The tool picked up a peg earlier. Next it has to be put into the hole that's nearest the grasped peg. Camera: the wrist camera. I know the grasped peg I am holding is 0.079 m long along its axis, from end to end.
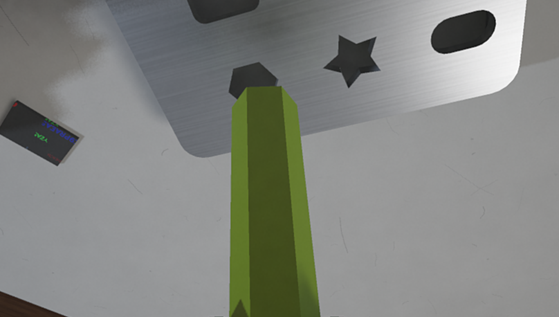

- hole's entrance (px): [253, 85]
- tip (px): [264, 106]
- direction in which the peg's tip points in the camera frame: [-0.06, -0.84, 0.55]
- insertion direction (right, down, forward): [0.00, -0.59, 0.81]
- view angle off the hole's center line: 26.7°
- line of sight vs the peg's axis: 50.0°
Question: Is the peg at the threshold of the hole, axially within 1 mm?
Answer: no
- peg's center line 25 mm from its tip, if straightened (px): [262, 151]
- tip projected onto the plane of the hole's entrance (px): [266, 64]
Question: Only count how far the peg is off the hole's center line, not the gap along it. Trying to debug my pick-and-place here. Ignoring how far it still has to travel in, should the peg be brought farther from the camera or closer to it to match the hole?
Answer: Farther
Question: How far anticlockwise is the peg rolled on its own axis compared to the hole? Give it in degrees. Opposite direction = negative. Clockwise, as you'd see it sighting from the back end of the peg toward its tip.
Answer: -15.4
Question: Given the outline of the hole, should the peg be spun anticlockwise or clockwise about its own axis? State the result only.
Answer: anticlockwise
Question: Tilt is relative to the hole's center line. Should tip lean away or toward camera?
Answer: away
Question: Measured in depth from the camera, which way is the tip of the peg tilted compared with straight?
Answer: Toward the camera
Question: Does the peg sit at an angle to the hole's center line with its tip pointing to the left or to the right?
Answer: left
